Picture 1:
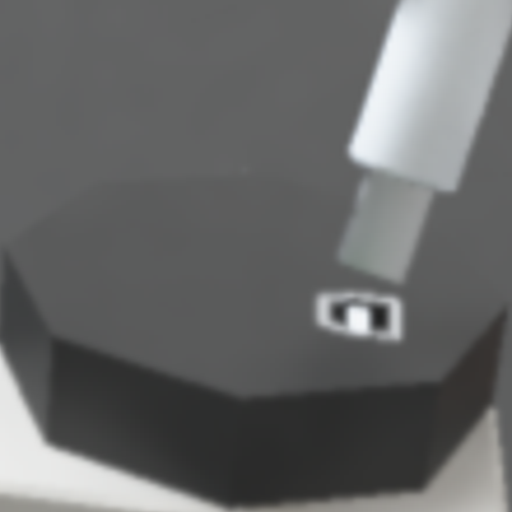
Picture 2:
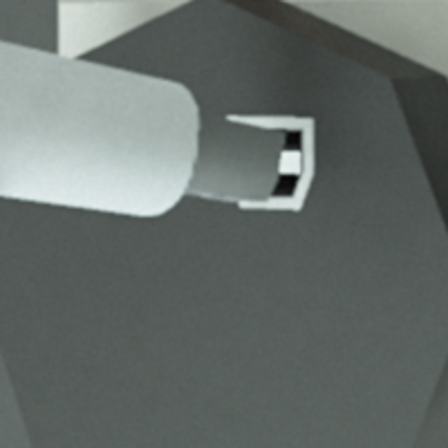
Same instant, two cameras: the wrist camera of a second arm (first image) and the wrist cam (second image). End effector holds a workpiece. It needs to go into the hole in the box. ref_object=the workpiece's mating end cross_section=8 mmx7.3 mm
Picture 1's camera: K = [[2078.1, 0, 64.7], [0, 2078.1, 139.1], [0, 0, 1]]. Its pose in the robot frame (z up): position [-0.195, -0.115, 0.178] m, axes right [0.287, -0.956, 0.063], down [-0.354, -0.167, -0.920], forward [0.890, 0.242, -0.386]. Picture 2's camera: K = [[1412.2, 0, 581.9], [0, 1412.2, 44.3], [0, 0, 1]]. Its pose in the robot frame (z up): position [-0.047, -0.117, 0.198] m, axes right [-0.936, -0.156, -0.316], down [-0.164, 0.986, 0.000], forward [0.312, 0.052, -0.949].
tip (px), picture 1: (368, 270)
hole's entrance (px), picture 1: (359, 314)
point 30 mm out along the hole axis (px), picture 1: (389, 82)
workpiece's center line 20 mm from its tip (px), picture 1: (423, 109)
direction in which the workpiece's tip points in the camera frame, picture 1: [-0.31, 0.95, 0.11]
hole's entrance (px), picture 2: (270, 162)
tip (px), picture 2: (255, 166)
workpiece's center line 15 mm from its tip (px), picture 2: (134, 143)
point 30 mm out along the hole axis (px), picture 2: (89, 189)
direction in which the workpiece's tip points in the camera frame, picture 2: [0.58, 0.21, 0.79]
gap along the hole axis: 7.1 mm
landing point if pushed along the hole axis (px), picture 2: (290, 161)
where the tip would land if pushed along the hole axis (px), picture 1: (361, 324)
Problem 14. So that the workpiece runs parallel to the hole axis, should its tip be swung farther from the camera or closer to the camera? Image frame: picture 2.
farther
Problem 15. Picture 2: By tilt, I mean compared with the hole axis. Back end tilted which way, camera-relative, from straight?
Away from the camera.
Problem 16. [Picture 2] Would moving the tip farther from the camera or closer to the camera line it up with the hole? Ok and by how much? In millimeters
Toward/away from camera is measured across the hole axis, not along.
2.5 mm farther
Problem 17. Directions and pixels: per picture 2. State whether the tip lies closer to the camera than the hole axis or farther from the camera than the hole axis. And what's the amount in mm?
2.5 mm closer
